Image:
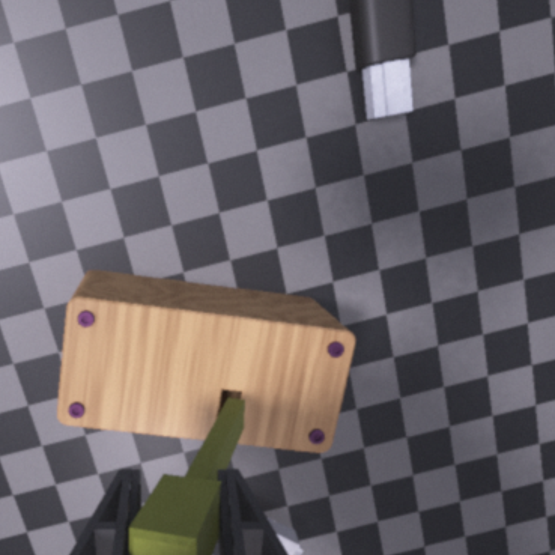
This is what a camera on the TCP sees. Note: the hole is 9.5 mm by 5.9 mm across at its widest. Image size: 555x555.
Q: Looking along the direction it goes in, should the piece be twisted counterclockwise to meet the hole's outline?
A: No.

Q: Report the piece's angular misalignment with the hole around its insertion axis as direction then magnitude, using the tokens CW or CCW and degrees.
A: CCW 8

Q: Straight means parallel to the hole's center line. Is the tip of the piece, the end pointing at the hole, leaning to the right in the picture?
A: Yes

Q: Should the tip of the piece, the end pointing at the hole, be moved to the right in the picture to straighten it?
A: No

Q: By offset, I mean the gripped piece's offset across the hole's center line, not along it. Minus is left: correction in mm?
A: -1.2 mm

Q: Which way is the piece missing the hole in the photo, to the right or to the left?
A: It's missing it to the right.

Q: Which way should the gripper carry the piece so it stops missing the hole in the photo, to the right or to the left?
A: It should carry it to the left.

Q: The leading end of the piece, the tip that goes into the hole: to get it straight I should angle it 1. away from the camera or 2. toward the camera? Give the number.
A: 2

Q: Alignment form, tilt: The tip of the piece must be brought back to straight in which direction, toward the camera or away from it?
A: The tip must be brought back 7° toward the camera.
